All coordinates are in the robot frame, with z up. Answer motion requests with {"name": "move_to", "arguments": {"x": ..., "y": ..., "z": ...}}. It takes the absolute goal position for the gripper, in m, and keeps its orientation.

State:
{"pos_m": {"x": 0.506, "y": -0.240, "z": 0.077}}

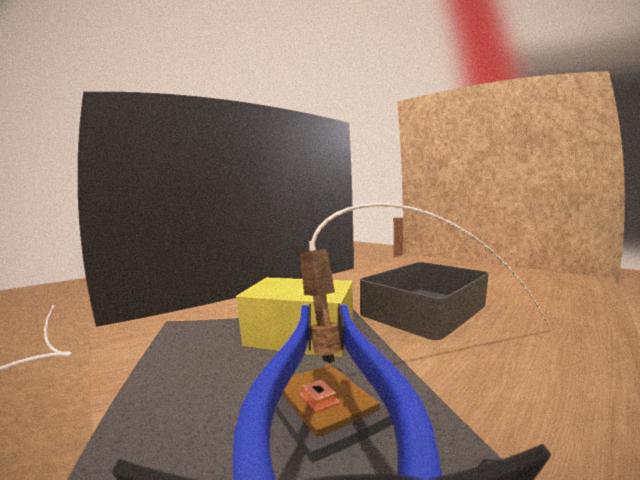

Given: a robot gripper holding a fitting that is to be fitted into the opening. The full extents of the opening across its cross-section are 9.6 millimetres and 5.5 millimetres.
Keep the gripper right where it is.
{"name": "move_to", "arguments": {"x": 0.506, "y": -0.240, "z": 0.077}}
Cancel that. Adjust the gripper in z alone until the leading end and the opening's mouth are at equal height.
{"name": "move_to", "arguments": {"x": 0.506, "y": -0.240, "z": 0.054}}
